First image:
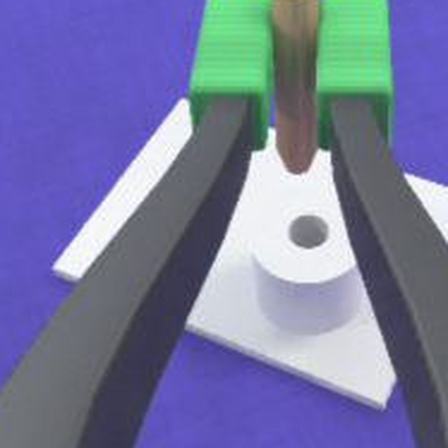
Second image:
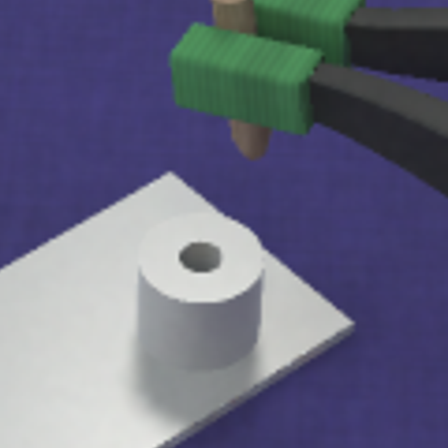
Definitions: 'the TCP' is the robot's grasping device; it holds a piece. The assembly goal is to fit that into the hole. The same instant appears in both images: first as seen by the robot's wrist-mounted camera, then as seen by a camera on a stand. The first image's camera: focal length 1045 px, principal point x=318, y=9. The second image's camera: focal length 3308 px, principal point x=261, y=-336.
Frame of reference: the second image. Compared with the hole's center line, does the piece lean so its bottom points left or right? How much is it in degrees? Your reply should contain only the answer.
9 degrees right
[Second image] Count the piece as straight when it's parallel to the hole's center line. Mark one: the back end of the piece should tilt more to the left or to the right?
right
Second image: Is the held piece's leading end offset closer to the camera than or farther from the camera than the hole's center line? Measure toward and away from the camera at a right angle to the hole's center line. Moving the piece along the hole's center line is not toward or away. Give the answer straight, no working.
closer
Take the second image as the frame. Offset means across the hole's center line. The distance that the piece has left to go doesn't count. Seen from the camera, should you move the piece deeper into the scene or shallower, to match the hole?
Deeper
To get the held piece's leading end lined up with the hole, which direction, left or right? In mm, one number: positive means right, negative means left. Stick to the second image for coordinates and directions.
-7.9
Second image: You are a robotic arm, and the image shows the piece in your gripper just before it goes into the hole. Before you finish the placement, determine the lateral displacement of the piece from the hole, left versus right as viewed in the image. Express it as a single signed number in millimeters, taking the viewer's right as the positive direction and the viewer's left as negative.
+7.9 mm
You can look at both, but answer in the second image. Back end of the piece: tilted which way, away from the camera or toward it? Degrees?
Away from the camera, 5°
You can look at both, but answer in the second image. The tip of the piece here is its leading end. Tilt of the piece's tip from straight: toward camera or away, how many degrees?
Toward, 5°
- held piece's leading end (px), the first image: x=297, y=166
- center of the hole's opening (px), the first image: x=308, y=231
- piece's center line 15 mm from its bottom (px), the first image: x=296, y=84
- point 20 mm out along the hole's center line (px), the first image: x=305, y=154
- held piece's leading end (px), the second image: x=254, y=152
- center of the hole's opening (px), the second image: x=201, y=257
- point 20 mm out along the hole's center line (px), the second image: x=204, y=167
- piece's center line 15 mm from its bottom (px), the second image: x=243, y=76
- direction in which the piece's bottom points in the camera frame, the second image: [0.12, 0.87, 0.49]
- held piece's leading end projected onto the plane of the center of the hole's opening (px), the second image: x=248, y=277
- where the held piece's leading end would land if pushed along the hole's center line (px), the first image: x=302, y=275
